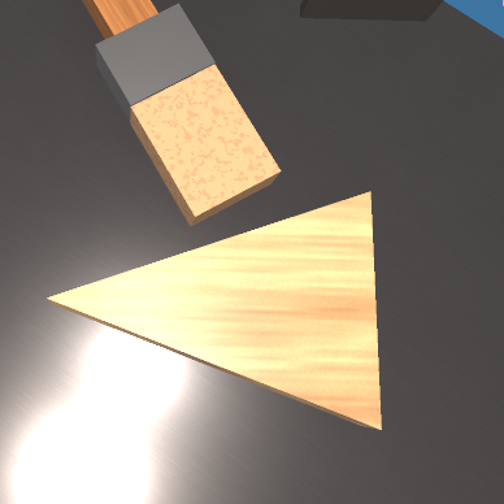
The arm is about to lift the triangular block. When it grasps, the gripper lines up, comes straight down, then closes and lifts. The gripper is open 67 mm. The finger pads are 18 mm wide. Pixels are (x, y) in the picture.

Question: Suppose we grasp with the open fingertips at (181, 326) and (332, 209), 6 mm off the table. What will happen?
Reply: A finger hits the triangular block on the way in.
